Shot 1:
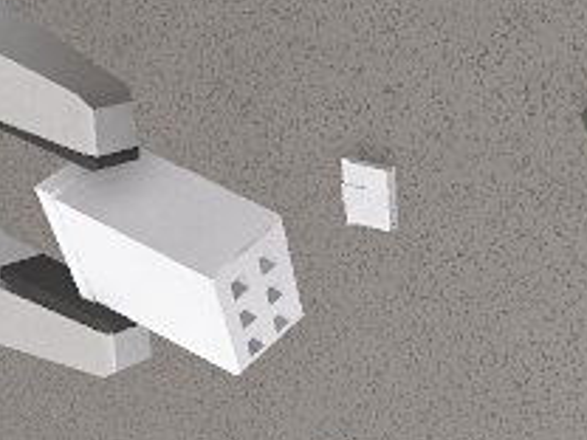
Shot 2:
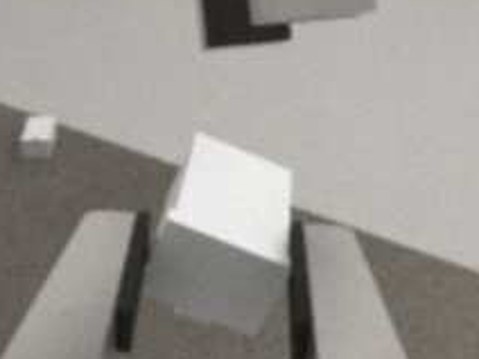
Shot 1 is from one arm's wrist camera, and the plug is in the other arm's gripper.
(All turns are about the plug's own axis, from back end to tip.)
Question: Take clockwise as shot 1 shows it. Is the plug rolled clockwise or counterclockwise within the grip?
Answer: Counterclockwise

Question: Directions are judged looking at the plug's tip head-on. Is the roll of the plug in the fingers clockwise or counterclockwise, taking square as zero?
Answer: Counterclockwise
